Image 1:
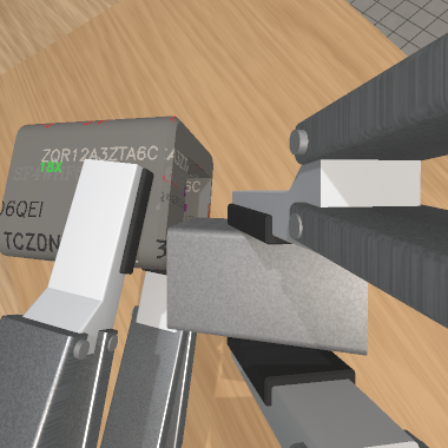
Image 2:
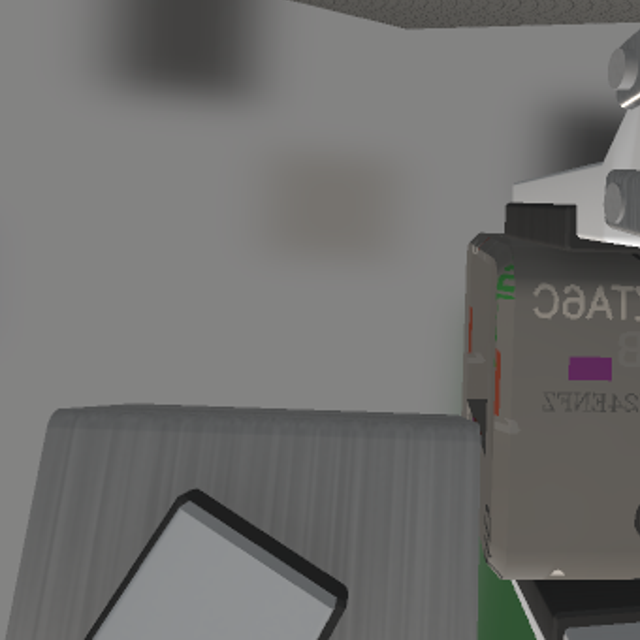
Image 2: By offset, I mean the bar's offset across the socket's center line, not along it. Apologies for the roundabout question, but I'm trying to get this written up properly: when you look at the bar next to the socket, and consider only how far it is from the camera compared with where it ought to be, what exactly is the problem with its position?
It's too close to the camera
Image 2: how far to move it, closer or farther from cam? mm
farther, 16 mm
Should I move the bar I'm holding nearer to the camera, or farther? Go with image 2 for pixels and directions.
I should move it farther.
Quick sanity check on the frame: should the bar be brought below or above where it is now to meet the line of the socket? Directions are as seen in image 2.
Above
